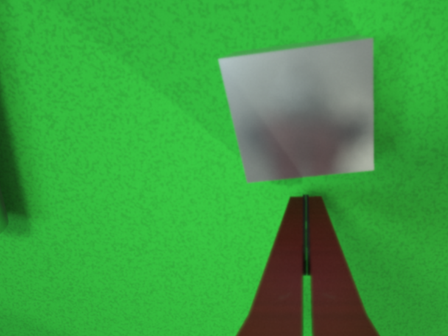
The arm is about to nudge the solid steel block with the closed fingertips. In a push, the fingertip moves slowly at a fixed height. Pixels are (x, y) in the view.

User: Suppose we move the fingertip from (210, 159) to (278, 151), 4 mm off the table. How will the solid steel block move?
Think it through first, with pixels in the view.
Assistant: In the view, it goes mostly right.
The center of mass is at (302, 109). Projected to the push's height, it's at (302, 103).
The push's line passes below the center of mass.
Pushing right, below the center of mass, turns it counterclockwise.
Answer: It slides, and turns counterclockwise by about 25° (seen from above).
